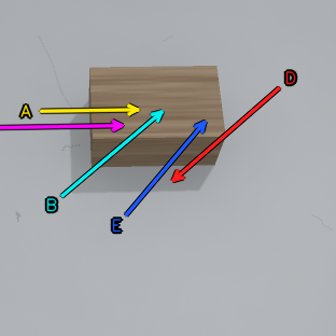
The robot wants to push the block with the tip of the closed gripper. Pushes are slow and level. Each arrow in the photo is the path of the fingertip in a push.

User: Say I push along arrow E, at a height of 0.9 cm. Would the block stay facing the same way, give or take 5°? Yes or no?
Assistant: No
